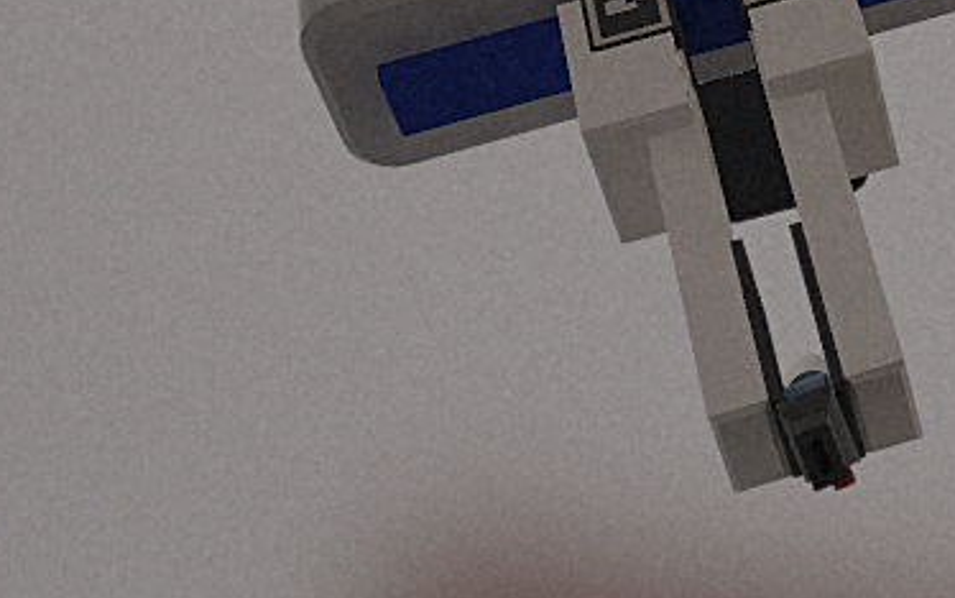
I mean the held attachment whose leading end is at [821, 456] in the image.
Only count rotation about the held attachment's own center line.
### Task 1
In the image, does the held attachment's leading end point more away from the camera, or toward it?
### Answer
toward
